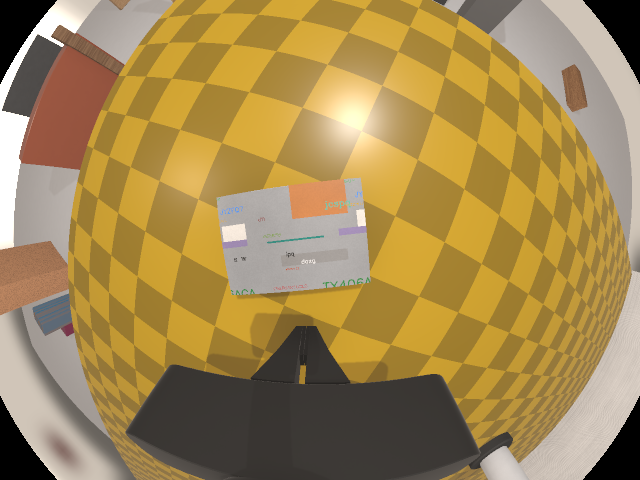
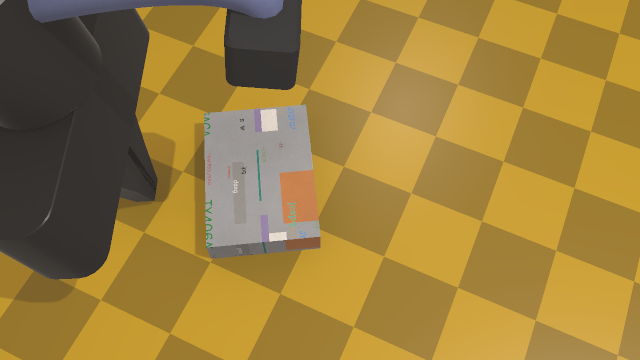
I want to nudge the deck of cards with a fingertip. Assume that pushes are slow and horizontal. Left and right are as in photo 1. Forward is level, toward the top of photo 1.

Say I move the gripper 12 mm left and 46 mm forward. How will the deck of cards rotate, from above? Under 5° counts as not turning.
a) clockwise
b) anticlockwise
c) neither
a

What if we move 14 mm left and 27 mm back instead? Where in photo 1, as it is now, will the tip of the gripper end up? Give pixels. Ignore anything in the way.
(288, 361)
